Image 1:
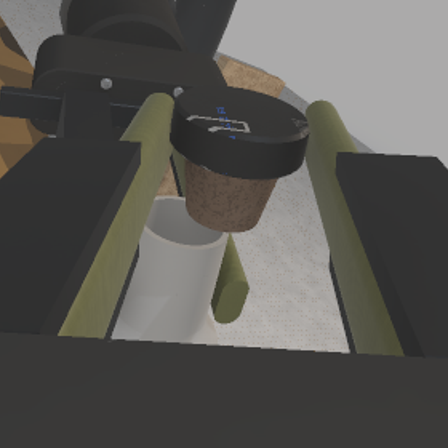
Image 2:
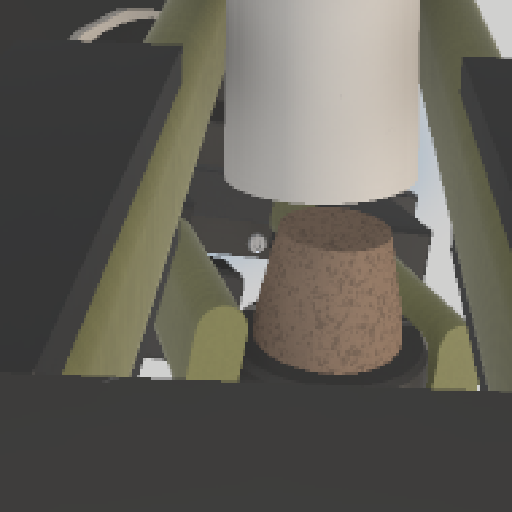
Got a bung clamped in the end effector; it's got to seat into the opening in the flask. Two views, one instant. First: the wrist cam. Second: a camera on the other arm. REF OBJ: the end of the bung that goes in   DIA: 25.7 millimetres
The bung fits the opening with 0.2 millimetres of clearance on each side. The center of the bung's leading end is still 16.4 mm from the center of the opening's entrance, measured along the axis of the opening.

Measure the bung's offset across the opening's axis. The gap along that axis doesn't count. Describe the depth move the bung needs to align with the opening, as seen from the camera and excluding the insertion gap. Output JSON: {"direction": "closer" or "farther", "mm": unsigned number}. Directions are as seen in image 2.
{"direction": "closer", "mm": 22.1}
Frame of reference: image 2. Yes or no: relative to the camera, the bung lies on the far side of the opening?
Yes
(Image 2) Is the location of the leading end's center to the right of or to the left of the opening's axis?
right
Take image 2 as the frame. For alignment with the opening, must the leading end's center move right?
no
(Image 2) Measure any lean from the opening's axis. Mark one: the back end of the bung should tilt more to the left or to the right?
right
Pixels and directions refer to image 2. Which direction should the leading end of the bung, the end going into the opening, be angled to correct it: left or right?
left
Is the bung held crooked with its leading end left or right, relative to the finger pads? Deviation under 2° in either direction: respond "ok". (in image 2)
left
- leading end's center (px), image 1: x=222, y=211
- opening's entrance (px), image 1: x=182, y=220
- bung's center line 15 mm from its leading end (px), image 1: x=232, y=160
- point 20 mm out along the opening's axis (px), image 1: x=197, y=161
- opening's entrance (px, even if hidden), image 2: x=320, y=171
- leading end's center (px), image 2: x=335, y=228
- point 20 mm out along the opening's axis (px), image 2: x=319, y=303
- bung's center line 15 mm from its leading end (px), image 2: x=328, y=313
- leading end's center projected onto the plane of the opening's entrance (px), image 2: x=336, y=134
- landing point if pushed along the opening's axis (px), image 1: x=208, y=265
